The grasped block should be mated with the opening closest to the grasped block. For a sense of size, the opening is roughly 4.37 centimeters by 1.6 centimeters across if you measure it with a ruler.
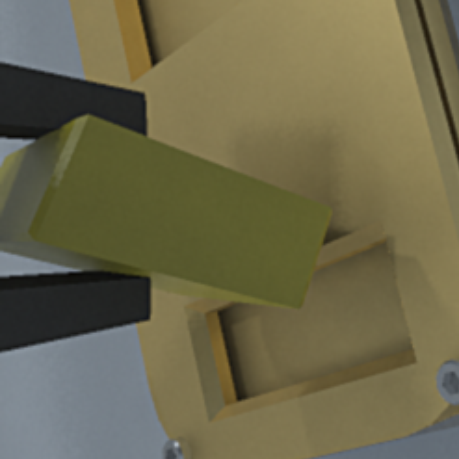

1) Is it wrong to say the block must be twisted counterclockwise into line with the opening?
No

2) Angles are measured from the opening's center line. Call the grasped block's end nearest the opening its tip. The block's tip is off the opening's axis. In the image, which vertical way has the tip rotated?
Down

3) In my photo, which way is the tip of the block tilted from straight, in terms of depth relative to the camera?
Toward the camera

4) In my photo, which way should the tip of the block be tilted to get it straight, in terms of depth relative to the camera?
Away from the camera

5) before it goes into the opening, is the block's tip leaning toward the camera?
yes

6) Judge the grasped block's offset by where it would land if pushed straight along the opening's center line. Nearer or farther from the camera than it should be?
nearer

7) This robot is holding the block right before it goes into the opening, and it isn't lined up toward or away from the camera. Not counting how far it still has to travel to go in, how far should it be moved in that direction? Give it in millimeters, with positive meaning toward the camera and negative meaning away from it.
-3.1 mm

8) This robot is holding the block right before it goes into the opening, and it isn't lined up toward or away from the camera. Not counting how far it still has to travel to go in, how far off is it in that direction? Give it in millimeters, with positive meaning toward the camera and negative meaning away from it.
+3.1 mm

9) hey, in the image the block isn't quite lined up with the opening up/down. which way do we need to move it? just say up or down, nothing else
down

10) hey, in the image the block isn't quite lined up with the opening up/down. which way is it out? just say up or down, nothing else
up

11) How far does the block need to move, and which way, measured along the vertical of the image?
11.3 mm toward the bottom
